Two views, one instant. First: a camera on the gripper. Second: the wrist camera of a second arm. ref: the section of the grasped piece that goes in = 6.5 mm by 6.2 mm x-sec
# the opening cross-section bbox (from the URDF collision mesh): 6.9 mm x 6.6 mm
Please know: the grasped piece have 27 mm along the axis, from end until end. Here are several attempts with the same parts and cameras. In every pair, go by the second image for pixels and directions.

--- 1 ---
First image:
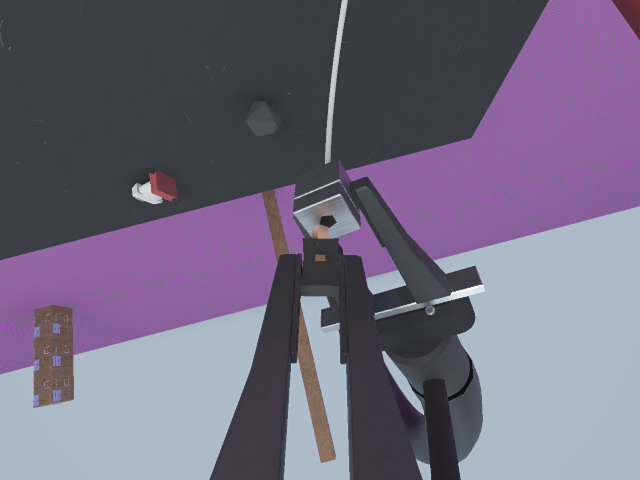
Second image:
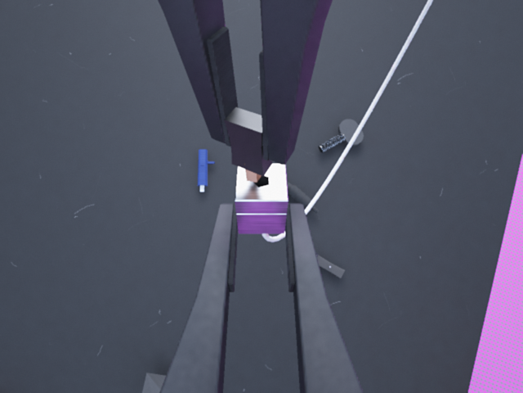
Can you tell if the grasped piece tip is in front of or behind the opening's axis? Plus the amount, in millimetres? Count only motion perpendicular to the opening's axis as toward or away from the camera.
In front, 0.2 mm
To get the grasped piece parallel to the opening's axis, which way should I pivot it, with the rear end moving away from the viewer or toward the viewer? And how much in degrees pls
Away, 3 degrees
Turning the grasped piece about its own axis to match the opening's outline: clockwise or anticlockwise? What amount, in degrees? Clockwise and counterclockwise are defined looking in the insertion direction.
Anticlockwise, 28 degrees
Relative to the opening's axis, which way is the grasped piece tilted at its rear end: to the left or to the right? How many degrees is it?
Left, 2 degrees
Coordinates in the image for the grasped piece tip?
(253, 176)
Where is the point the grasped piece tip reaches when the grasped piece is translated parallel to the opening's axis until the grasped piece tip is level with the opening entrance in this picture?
(253, 181)
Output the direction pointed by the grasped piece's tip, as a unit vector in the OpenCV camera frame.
[0.04, 0.58, 0.82]

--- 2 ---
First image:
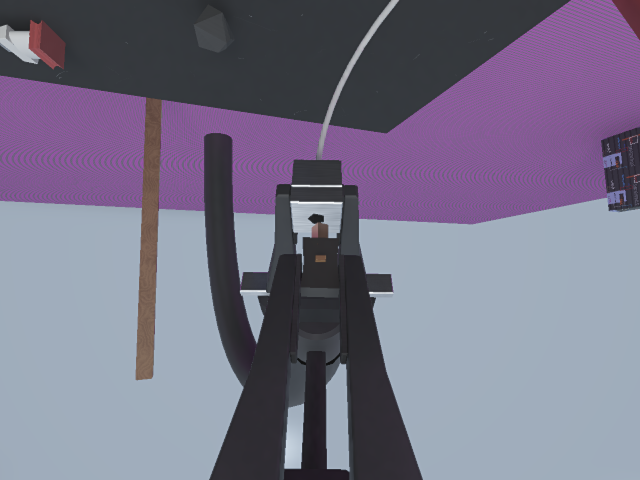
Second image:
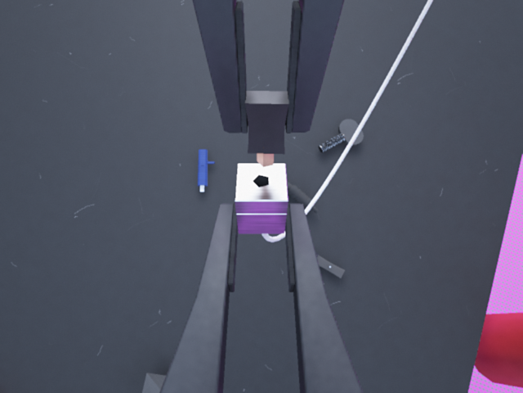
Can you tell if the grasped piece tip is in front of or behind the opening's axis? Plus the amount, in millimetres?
Behind, 3.6 mm
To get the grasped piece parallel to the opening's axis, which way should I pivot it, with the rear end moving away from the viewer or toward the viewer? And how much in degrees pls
0 degrees
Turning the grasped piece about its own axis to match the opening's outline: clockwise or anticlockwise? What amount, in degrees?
Anticlockwise, 2 degrees
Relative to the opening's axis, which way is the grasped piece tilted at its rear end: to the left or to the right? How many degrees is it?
0 degrees
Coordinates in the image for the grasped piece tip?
(266, 161)
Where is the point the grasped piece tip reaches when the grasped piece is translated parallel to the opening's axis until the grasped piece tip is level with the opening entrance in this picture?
(265, 174)
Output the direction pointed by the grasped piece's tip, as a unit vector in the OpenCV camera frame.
[0.00, 0.62, 0.78]

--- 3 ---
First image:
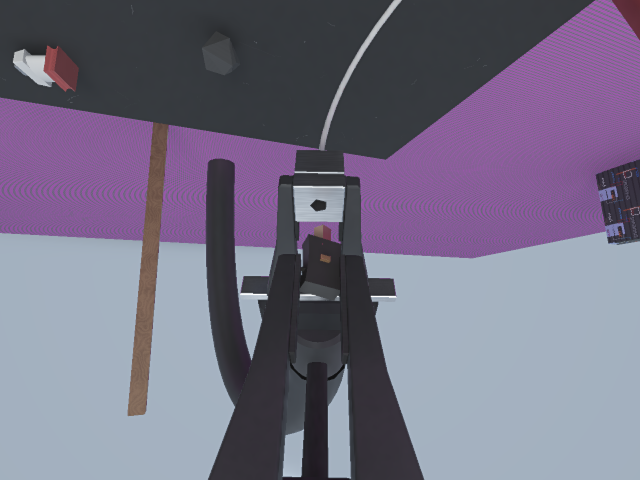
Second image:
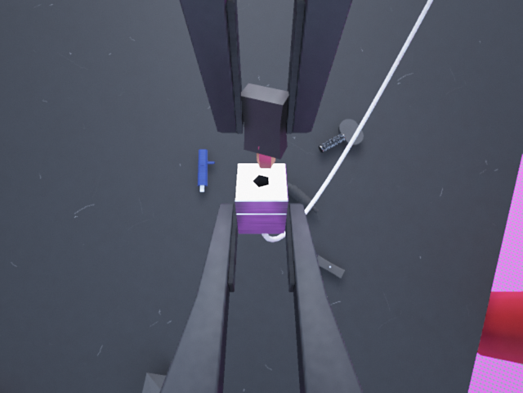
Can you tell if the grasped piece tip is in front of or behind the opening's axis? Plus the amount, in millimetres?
In front, 1.8 mm
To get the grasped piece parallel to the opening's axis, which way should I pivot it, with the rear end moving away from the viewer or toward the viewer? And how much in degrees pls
0 degrees
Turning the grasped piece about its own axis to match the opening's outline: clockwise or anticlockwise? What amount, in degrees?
Anticlockwise, 23 degrees
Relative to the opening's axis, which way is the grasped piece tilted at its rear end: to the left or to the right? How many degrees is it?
Left, 1 degree
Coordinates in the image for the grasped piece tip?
(265, 163)
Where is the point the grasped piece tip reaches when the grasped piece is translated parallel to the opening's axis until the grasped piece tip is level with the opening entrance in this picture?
(265, 184)
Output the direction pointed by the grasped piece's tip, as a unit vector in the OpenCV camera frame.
[0.02, 0.63, 0.78]

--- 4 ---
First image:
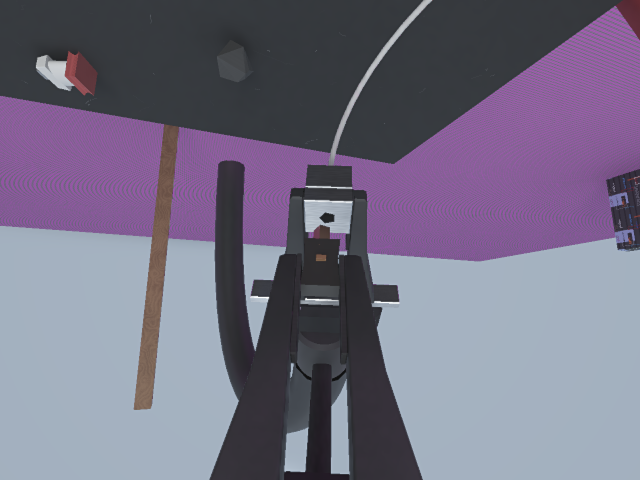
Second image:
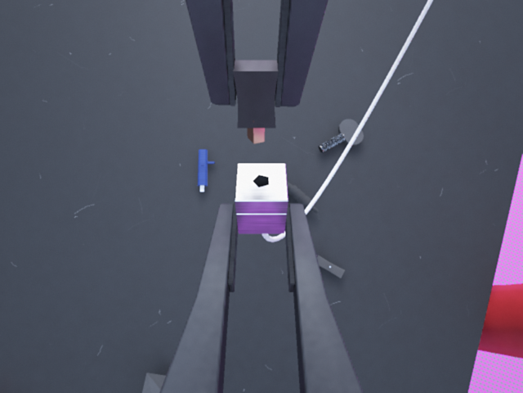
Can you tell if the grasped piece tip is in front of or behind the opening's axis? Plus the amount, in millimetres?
Behind, 8.1 mm
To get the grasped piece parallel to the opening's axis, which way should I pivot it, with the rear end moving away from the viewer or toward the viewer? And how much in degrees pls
Toward, 1 degree
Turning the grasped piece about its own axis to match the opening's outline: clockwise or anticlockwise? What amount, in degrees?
0 degrees
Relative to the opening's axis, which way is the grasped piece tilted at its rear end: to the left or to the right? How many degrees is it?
0 degrees
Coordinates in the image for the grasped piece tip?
(256, 138)
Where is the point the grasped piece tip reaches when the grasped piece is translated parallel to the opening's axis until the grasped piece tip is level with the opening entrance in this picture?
(257, 165)
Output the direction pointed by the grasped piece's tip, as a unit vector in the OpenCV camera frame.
[0.00, 0.63, 0.78]

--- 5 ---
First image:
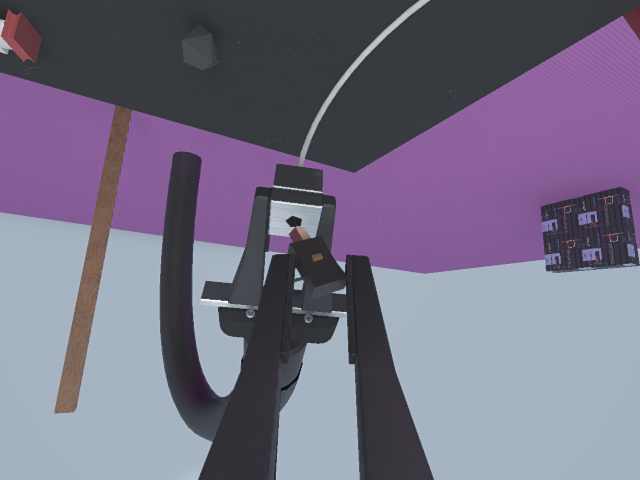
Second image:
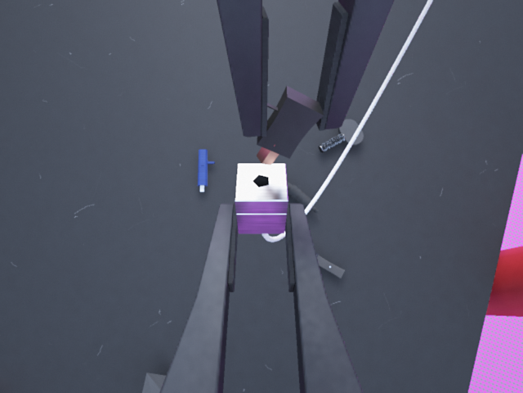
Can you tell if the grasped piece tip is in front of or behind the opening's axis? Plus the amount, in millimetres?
Behind, 3.3 mm
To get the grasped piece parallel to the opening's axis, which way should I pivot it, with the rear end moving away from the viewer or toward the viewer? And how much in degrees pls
Toward, 2 degrees
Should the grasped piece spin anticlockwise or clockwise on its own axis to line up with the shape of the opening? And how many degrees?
Anticlockwise, 2 degrees
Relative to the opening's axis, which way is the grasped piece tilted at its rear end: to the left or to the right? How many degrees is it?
Right, 27 degrees
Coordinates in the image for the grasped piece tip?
(264, 159)
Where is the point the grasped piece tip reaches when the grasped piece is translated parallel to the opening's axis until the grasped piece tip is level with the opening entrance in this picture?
(264, 174)
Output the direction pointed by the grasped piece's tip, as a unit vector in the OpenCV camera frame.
[-0.46, 0.58, 0.68]
